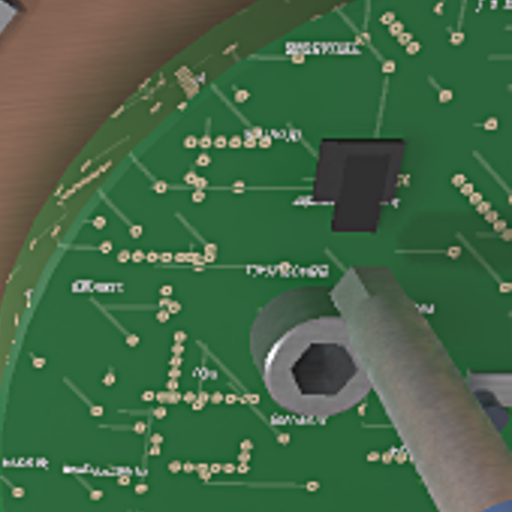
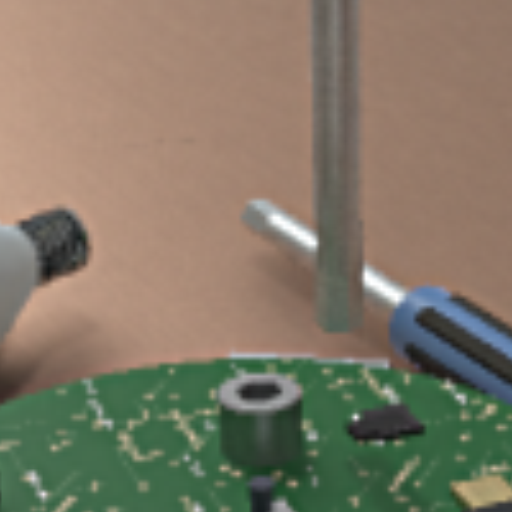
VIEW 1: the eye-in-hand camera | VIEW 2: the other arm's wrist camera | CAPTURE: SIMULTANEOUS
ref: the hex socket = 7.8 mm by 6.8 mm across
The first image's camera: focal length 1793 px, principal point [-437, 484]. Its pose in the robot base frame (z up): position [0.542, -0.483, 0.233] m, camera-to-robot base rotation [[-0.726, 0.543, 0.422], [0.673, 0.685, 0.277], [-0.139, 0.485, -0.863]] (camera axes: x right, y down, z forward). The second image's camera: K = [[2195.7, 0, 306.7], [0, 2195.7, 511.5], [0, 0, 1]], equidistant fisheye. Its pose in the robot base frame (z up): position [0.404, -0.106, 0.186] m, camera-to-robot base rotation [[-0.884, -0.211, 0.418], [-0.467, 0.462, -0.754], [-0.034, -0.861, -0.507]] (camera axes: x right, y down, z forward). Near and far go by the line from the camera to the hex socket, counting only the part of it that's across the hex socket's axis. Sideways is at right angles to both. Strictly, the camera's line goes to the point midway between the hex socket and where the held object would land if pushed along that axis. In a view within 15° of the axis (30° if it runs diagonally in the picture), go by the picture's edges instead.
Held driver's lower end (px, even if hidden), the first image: [364, 292]
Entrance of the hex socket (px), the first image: [323, 369]
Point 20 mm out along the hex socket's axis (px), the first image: [365, 447]
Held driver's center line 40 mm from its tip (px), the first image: [455, 447]
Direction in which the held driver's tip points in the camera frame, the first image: [0.18, -0.45, 0.87]
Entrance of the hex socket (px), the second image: [259, 391]
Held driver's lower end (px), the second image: [339, 326]
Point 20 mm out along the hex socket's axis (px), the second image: [253, 275]
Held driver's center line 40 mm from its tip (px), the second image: [336, 82]
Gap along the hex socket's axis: 8.6 mm
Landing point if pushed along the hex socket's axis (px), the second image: [340, 375]
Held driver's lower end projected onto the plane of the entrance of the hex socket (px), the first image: [346, 263]
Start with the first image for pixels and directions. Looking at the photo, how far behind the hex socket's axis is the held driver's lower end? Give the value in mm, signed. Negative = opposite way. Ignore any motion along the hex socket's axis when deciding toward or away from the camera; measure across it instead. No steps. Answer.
-11.2
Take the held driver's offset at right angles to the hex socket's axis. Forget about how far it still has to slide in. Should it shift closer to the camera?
No
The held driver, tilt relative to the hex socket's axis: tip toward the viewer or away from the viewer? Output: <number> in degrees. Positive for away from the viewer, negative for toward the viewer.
3
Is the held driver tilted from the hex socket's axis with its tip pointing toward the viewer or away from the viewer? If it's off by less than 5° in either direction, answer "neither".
neither
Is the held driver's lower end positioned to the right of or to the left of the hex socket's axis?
Right
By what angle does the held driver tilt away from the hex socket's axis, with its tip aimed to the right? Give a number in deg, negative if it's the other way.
1
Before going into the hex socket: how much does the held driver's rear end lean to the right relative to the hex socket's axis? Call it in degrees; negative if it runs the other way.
-1
